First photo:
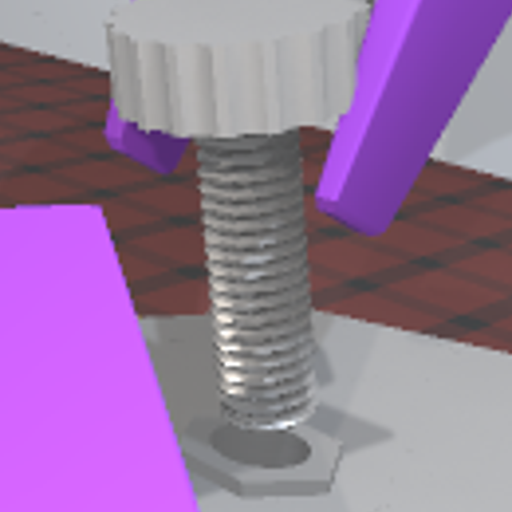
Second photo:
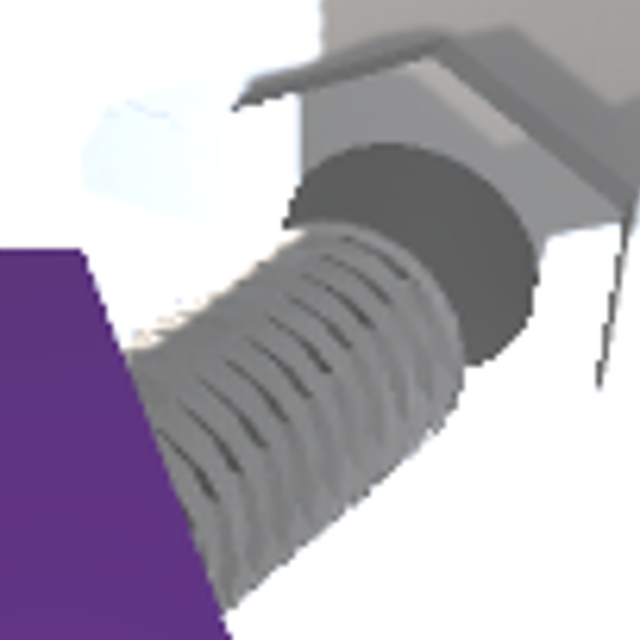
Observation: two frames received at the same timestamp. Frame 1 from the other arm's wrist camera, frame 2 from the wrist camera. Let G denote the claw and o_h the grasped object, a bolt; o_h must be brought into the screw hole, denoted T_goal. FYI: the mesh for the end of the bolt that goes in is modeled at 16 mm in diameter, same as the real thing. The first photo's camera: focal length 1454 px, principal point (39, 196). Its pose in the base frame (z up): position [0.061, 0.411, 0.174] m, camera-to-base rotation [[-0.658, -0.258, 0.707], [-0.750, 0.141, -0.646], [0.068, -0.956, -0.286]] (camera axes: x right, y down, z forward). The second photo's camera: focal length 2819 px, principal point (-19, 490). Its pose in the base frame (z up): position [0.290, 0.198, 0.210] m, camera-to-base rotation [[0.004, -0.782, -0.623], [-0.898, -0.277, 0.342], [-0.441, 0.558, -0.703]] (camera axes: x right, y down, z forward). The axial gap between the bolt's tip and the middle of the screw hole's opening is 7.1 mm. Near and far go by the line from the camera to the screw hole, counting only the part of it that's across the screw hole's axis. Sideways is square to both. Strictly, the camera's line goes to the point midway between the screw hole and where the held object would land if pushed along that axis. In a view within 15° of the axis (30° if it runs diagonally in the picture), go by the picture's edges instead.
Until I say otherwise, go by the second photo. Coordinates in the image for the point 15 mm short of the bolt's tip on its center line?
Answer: (216, 442)
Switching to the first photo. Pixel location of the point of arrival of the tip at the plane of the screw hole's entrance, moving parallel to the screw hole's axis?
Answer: (263, 448)
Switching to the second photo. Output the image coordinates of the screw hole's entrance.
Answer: (407, 262)
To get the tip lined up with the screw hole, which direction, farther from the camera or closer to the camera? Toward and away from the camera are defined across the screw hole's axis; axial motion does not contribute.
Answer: Closer
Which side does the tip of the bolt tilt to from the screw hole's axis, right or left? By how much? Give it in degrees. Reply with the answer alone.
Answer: Right, 12 deg
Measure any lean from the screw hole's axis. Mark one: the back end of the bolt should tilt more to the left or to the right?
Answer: right
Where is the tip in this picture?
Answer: (355, 335)
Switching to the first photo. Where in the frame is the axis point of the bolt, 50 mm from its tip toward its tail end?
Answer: (245, 113)
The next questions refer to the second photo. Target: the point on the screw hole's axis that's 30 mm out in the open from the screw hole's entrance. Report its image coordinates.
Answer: (219, 540)
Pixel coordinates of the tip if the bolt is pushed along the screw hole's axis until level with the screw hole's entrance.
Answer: (396, 275)
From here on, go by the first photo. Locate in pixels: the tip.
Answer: (268, 408)
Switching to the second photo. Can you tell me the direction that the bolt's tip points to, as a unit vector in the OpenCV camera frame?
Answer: [0.61, -0.44, 0.66]
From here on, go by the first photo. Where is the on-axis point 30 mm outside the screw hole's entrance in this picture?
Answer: (281, 271)
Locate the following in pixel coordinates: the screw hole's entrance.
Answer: (260, 444)
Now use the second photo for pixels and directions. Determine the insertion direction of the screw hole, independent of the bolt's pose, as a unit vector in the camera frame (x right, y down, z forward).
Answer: [0.44, -0.56, 0.70]
